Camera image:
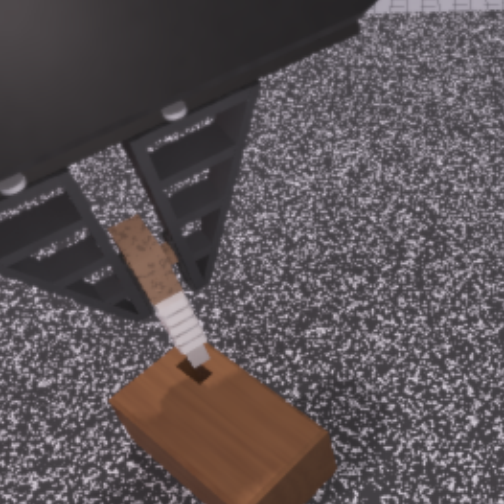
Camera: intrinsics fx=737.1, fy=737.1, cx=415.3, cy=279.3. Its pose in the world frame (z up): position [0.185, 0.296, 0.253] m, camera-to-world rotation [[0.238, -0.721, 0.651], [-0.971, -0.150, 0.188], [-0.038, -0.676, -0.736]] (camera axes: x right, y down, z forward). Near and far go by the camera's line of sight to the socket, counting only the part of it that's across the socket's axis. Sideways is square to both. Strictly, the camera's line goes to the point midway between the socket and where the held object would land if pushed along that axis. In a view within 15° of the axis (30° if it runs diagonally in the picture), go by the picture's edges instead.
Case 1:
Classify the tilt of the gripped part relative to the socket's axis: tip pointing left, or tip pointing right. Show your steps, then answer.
Tip at (194, 351)
30 mm back along its center line: (159, 285)
If it were straight, that would be at (164, 281)
The difference has a component of 6.4 px left
At about 4.05 px/mm, that's 6.4 / 4.05 = 1.6 mm
Its top leans asin(1.6 / 30) = 3° that way, so its tip points right
Final answer: Right
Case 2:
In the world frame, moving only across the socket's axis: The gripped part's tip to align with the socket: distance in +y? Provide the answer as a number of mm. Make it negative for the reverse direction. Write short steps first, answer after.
Move right ≈ -2.1 mm, along [0.68, -0.73, 0.00]
Move away from the camera ≈ 8.1 mm, along [0.73, 0.68, 0.00]
y: -2.1 × -0.73 + 8.1 × 0.68 = 7.0 mm
Final answer: 7.0
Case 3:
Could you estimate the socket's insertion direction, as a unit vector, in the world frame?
[0.00, 0.00, -1.00]
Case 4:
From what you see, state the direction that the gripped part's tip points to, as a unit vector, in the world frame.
[0.05, -0.02, -1.00]
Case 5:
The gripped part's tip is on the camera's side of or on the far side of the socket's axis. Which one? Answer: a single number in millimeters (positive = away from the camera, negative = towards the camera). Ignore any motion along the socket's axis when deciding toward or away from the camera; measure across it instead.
-8.1
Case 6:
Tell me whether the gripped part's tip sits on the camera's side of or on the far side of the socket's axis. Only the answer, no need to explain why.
Camera's side
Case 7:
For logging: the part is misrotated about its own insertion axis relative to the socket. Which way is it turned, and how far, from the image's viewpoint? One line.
clockwise 15 degrees
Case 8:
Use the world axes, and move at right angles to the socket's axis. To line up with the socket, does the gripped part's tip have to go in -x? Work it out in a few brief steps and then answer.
Move right ≈ -2.1 mm, along [0.68, -0.73, 0.00]
Move away from the camera ≈ 8.1 mm, along [0.73, 0.68, 0.00]
x: -2.1 × 0.68 + 8.1 × 0.73 = 4.5 mm
Final answer: No
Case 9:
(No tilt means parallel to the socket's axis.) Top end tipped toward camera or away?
toward
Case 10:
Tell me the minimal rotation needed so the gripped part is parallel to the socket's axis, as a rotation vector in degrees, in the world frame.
[1, 3, 0]
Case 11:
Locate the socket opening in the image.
(194, 369)
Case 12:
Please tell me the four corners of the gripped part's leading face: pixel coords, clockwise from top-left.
(179, 343), (194, 335), (210, 359), (194, 368)
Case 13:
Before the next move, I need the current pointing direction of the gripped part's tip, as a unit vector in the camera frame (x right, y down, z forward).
[0.07, 0.64, 0.77]
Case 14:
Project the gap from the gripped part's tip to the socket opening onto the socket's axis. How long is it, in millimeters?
17.0 mm
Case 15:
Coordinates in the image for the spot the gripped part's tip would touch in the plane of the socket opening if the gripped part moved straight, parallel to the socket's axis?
(208, 384)
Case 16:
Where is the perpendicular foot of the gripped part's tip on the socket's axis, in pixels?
(179, 335)
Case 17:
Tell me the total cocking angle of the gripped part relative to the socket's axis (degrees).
3°
